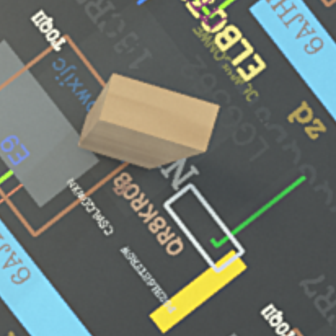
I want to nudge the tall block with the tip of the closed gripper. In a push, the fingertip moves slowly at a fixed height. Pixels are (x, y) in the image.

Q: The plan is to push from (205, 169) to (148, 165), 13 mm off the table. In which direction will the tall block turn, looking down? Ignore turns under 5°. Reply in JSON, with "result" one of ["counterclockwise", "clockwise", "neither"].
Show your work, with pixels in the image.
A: In the image, it goes mostly left.
The center of mass is at (135, 130). Projected to the push's height, it's at (122, 139).
The push's line passes below the center of mass.
Pushing left, below the center of mass, turns it clockwise.
Answer: {"result": "clockwise"}
